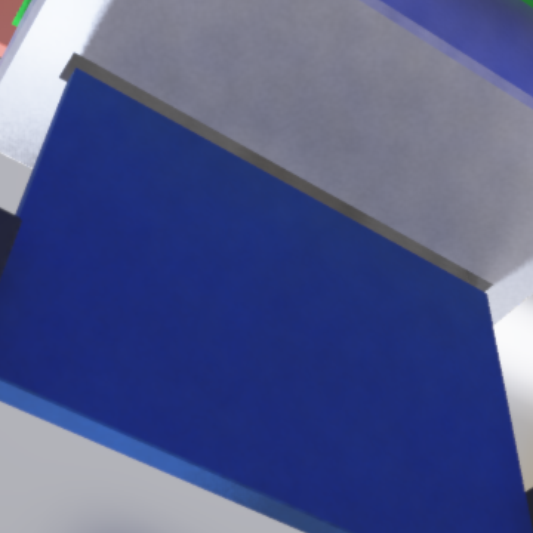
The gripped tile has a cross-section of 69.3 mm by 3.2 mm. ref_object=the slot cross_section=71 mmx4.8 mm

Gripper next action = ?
It's lined up and straight, so slide it straight in.
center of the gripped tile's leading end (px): [290, 194]
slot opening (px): [289, 187]
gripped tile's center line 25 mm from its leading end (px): [284, 323]
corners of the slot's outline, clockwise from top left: [73, 51], [493, 284], [472, 302], [58, 77]
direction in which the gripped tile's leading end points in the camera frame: [0.08, -0.62, 0.78]
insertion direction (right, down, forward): [0.08, -0.62, 0.78]
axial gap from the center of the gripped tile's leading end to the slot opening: 1 mm
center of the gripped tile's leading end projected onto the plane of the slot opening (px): [290, 190]
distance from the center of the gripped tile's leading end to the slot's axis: 0 mm
